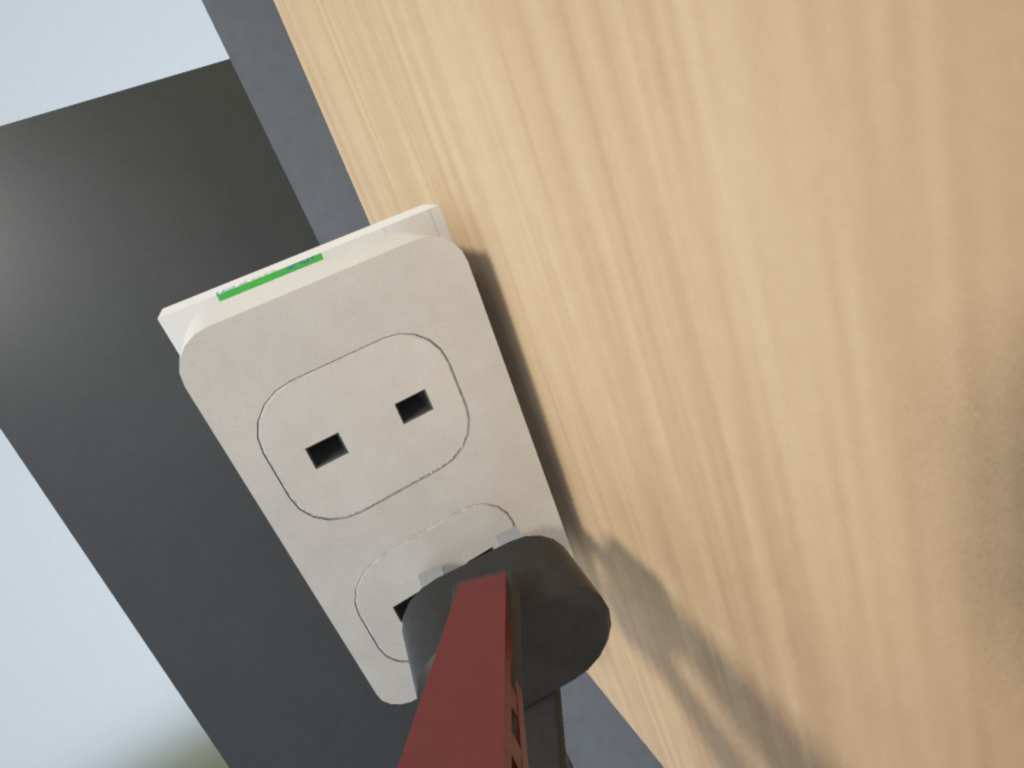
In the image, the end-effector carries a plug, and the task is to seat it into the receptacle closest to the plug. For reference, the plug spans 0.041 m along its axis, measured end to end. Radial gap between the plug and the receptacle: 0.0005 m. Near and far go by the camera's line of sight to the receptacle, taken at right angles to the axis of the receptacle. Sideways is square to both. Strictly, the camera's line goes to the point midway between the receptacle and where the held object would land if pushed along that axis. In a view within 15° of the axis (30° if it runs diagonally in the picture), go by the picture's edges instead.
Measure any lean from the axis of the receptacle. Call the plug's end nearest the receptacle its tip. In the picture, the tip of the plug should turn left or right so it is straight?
left

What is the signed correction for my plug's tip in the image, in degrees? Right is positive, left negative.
-6°

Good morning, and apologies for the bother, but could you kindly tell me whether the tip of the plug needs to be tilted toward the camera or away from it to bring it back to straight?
Toward

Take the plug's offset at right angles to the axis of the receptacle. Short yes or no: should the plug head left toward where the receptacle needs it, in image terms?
Yes

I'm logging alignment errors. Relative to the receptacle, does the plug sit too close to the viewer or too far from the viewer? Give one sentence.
It sits too close to the viewer.

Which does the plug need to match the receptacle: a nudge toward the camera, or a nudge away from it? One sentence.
It needs a nudge away from the camera.

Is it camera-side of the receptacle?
Yes.
